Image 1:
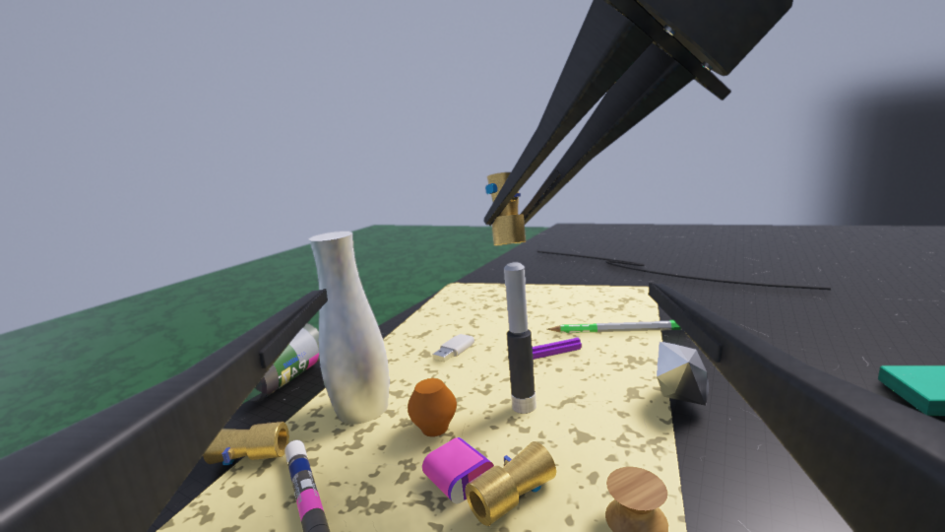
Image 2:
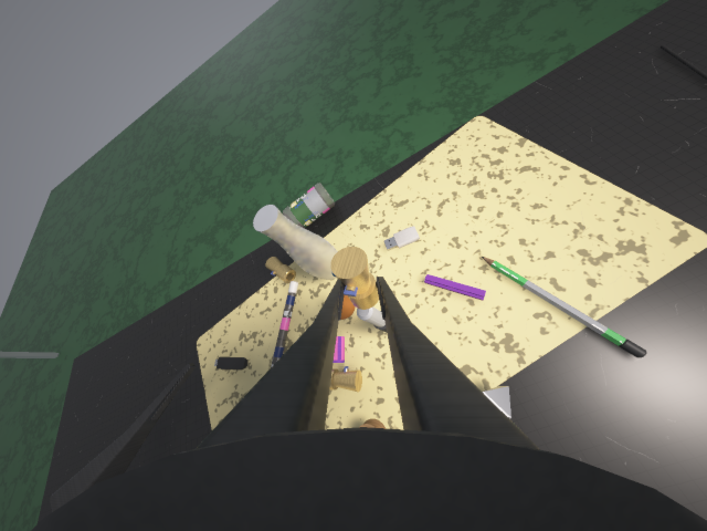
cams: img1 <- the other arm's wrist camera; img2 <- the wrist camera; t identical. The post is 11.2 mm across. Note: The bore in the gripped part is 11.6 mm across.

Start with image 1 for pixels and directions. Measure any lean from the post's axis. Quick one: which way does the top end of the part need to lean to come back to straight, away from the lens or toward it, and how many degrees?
Toward the lens, 13°
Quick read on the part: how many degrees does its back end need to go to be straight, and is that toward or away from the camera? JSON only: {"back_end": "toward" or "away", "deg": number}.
{"back_end": "toward", "deg": 13}
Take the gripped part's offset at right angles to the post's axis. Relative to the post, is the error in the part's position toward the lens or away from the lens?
Away from the lens
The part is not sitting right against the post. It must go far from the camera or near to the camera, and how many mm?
Near to the camera, by 8.4 mm.
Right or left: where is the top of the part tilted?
left
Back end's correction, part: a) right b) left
a
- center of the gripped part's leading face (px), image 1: (509, 243)
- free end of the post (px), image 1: (513, 264)
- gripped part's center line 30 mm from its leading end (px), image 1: (504, 190)
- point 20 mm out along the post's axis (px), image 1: (511, 228)
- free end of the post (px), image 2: (363, 310)
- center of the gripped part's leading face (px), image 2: (365, 295)
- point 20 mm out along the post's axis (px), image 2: (351, 304)
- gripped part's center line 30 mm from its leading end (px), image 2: (353, 270)
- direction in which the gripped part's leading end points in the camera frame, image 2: [0.24, 0.52, 0.82]
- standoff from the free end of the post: 0.0099 m
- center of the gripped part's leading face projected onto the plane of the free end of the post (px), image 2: (370, 299)
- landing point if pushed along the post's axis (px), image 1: (511, 260)
